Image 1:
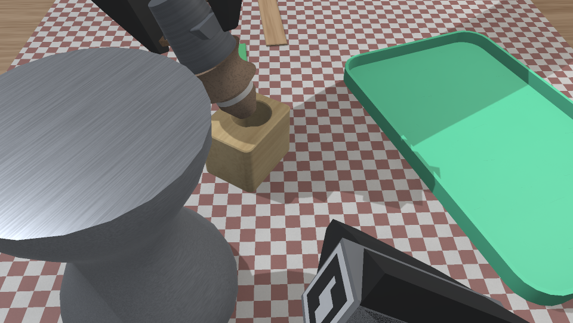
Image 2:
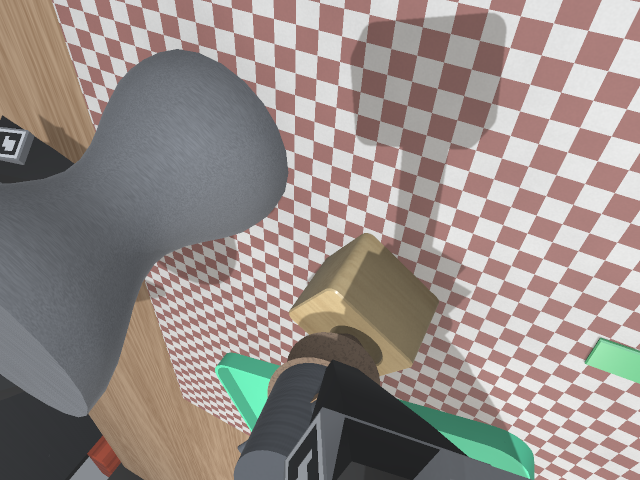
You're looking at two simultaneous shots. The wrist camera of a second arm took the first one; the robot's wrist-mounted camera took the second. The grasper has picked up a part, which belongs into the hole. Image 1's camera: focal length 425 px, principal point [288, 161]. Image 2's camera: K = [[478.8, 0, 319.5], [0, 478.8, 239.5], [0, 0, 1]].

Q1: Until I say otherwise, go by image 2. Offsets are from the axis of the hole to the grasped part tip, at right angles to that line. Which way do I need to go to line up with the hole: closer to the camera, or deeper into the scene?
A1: Deeper into the scene.
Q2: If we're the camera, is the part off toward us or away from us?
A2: toward us
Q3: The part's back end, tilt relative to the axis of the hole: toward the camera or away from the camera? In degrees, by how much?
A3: toward, 26°
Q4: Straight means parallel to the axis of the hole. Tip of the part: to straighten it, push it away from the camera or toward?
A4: Toward
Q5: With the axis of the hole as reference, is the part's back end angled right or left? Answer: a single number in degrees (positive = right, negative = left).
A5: 1
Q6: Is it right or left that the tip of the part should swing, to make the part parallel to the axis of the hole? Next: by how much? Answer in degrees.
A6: right, 1°
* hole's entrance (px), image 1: [250, 112]
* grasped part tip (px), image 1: [246, 111]
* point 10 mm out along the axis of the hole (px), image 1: [249, 99]
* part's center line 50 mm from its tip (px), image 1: [200, 40]
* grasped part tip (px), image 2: [347, 347]
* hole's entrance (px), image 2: [354, 346]
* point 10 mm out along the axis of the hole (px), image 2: [344, 365]
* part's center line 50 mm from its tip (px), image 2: [307, 423]
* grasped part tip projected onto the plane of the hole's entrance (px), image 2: [350, 342]
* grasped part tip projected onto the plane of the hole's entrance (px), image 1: [247, 115]
